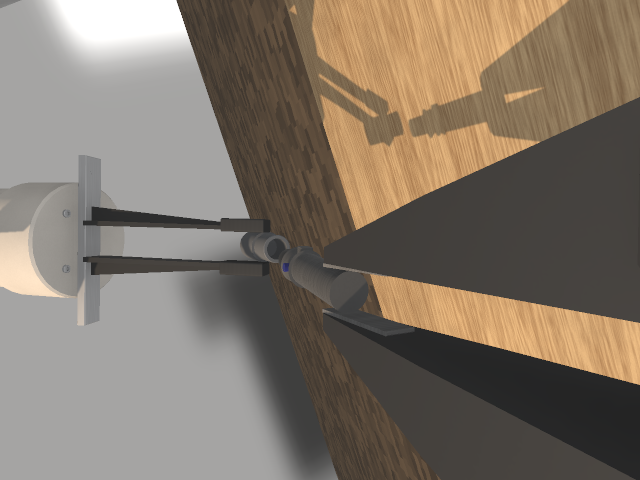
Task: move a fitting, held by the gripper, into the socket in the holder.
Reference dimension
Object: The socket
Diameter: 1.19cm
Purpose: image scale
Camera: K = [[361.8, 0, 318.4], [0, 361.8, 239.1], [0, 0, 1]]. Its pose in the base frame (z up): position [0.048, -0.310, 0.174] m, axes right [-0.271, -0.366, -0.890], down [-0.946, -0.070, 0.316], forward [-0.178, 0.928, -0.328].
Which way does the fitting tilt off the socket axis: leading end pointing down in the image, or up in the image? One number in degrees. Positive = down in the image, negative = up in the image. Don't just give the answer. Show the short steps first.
Leading end at (288, 259)
50 mm back along its center line: (323, 278)
If it were straight, that would be at (333, 270)
The difference has a component of 9.8 px down in the image
At about 2.42 px/mm, that's 9.8 / 2.42 = 4.0 mm
Its tail end leans asin(4.0 / 50) = 5° that way, so its leading end points up in the image
So: -5

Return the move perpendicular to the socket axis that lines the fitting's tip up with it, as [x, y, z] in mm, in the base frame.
[5.6, -0.1, 1.1]

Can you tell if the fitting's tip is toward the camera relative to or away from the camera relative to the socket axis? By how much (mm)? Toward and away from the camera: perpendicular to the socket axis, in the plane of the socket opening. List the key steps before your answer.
Leading end at (288, 259), socket at (277, 249)
Gap along the axis ≈ 10.0 mm
Pushed straight in, it lands at (281, 257)
Its miss has a component of 6.5 px away from the camera
Scale that way ≈ 1.67 px/mm
Offset = 6.5 / 1.67 = 3.9 mm
So: away, 3.9 mm

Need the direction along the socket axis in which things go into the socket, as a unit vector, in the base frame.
[0.00, 1.00, 0.09]

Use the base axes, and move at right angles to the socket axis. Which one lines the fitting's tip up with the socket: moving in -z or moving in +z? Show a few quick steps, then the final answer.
Move down in the image ≈ -4.2 mm, along [-0.86, -0.05, 0.51]
Move away from the camera ≈ -3.9 mm, along [-0.52, 0.08, -0.85]
z: -4.2 × 0.51 + -3.9 × -0.85 = 1.2 mm
So: +z

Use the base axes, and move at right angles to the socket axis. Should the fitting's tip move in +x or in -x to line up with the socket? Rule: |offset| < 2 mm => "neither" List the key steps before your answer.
Move down in the image ≈ -4.2 mm, along [-0.86, -0.05, 0.51]
Move away from the camera ≈ -3.9 mm, along [-0.52, 0.08, -0.85]
x: -4.2 × -0.86 + -3.9 × -0.52 = 5.6 mm
So: +x

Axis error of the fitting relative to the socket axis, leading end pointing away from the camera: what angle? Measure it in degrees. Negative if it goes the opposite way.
4

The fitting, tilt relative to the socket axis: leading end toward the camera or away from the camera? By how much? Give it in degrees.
away, 4°

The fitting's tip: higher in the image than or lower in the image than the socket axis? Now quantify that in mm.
lower, 4.2 mm

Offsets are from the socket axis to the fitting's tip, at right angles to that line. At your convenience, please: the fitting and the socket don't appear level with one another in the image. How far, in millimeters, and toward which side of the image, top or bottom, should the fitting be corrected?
Toward the top, 4.2 mm
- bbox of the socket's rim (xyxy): [267, 238, 287, 259]
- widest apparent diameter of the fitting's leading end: 20 px
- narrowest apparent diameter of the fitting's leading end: 19 px
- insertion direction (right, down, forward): [-0.45, -0.04, 0.89]
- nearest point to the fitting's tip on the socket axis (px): (283, 250)
